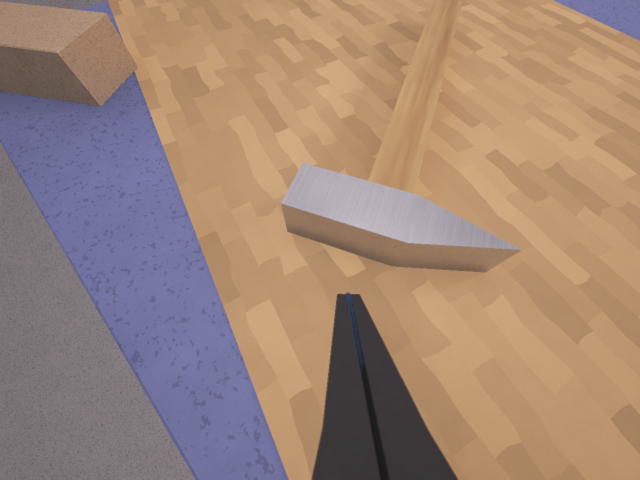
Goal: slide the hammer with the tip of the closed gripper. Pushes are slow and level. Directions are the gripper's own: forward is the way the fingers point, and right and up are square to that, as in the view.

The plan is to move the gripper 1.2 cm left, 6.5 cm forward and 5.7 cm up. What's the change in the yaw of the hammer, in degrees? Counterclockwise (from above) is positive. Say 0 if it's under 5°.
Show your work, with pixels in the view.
The push goes from (347, 299) to (321, 154).
In the view, it goes mostly up.
The center of mass is at (380, 197). Projected to the push's height, it's at (383, 187).
The push's line passes left of the center of mass.
Pushing up, left of the center of mass, turns it clockwise.
Answer: -31
